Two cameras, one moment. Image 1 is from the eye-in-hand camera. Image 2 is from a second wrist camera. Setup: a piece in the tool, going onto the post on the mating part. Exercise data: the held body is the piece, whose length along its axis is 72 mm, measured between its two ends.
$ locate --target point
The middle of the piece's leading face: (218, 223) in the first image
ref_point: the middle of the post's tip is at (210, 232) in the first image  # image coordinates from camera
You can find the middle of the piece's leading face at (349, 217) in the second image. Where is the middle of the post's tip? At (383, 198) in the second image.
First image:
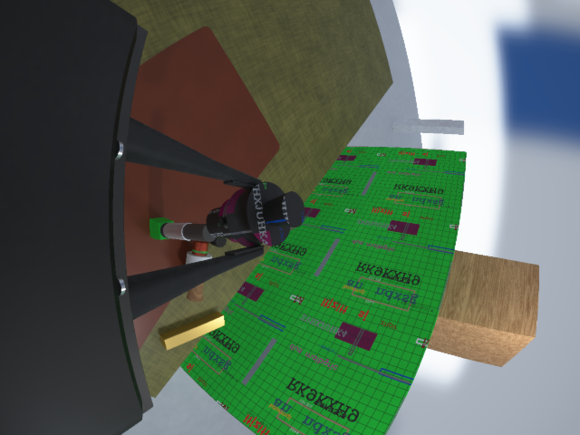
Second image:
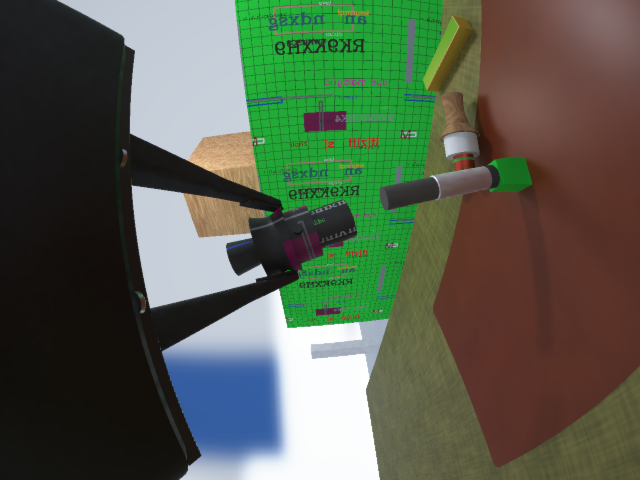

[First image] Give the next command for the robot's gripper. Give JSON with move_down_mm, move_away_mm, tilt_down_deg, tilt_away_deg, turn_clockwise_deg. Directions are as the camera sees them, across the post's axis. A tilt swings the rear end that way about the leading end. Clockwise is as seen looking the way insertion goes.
{"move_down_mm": 7.6, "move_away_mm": 9.7, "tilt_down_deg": 6, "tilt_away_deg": 0, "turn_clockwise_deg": 0}
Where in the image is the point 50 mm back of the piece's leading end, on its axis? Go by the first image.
(266, 214)
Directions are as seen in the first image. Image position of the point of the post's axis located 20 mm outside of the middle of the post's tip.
(223, 233)
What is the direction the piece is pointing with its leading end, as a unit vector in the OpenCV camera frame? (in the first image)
[-0.76, 0.13, 0.64]
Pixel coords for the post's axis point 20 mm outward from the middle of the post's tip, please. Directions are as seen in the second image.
(353, 205)
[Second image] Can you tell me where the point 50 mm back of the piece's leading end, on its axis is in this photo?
(267, 247)
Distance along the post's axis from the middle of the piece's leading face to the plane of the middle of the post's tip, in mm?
26.5 mm
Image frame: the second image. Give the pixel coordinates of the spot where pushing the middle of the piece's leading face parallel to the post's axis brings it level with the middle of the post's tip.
(391, 208)
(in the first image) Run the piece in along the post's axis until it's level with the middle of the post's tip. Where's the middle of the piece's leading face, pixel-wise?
(200, 223)
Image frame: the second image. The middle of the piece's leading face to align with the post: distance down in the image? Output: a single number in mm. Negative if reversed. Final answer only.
-6.7
